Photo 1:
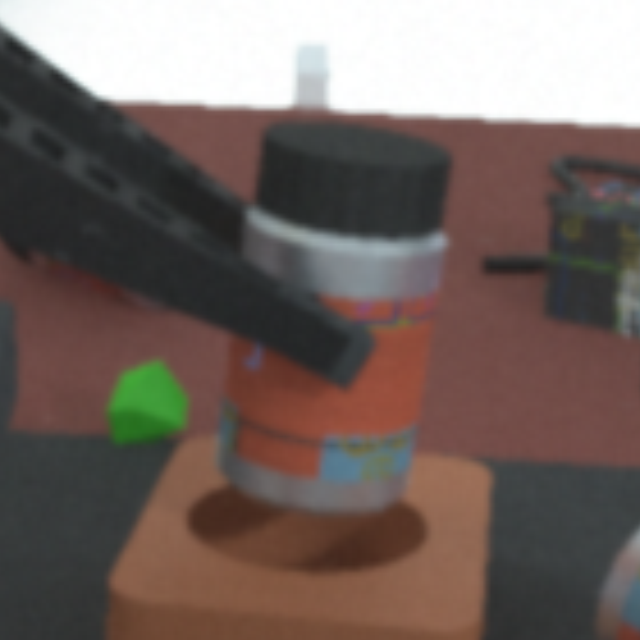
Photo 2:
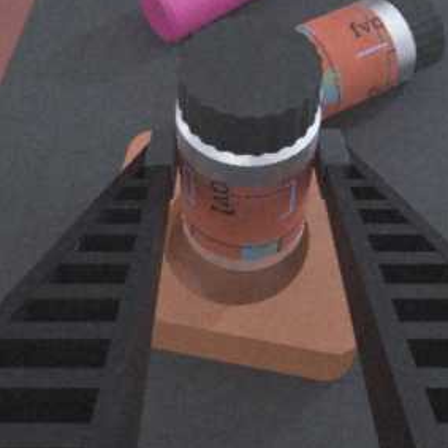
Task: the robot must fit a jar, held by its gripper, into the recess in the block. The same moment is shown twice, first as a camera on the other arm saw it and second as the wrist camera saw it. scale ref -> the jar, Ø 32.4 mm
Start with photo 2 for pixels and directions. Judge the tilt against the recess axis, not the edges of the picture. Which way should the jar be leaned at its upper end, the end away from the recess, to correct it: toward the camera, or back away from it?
Toward the camera
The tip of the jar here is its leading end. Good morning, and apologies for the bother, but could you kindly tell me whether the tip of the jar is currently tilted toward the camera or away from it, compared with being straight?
Toward
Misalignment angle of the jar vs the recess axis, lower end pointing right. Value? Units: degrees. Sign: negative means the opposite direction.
0
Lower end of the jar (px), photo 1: [309, 482]
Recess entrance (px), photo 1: [307, 522]
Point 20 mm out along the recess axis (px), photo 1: [313, 409]
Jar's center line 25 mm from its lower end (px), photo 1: [329, 339]
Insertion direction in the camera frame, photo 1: [-0.05, 0.98, 0.21]
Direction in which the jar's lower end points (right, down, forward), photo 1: [-0.13, 0.97, 0.21]
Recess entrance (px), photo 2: [235, 233]
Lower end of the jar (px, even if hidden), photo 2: [243, 220]
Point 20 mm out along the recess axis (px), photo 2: [236, 196]
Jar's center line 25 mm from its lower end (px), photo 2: [245, 162]
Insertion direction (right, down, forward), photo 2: [0.00, 0.65, 0.76]
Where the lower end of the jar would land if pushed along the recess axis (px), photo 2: [242, 234]
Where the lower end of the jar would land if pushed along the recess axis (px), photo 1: [307, 526]
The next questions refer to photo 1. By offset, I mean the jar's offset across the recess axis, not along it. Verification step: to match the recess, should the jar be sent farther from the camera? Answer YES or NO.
YES
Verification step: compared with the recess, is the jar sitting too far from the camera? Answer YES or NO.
NO
